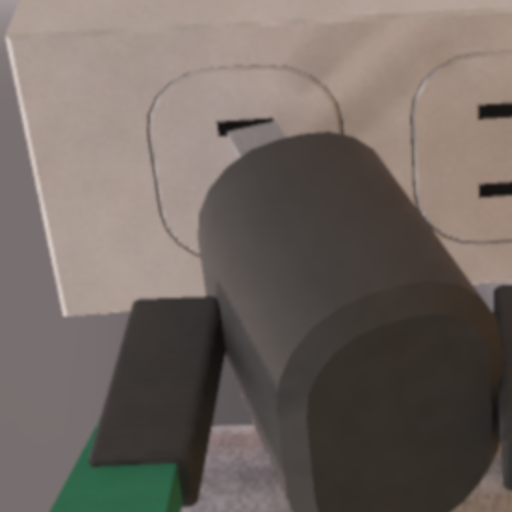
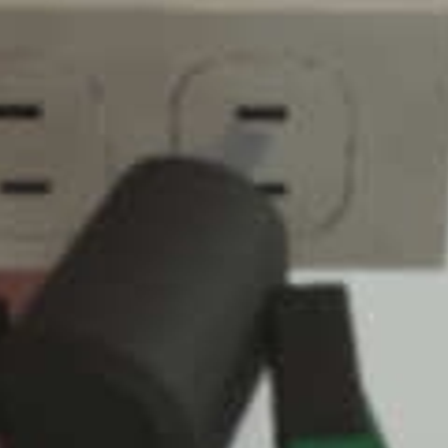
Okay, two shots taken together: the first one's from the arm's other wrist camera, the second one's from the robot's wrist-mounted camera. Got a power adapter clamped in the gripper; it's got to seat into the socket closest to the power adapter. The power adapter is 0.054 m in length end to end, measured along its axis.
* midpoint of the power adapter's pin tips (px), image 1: x=256, y=172
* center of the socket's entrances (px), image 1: x=250, y=167
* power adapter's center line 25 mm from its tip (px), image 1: x=315, y=276
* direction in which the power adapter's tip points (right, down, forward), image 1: [-0.43, -0.42, 0.80]
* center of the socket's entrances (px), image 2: x=262, y=151
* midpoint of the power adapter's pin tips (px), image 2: x=254, y=170
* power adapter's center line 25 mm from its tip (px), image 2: x=185, y=286
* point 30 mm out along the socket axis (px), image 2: x=255, y=291
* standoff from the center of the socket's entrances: 3 mm
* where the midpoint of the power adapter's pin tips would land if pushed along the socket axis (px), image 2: x=255, y=158
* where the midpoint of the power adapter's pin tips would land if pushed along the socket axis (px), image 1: x=257, y=160
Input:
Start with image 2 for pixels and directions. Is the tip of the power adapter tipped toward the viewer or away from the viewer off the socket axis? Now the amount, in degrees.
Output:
3° toward
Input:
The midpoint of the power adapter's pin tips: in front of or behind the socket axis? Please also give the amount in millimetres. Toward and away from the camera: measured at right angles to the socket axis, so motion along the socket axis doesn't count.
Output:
1 mm behind
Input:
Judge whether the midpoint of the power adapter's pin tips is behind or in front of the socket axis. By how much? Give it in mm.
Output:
1 mm behind
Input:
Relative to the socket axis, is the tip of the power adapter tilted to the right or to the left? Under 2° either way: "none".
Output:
right
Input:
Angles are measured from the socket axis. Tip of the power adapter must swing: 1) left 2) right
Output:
1
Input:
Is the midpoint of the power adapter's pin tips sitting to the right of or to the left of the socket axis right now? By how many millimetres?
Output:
1 mm left
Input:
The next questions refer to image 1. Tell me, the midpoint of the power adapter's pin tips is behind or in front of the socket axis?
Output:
in front
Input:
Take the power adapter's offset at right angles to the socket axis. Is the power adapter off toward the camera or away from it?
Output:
toward
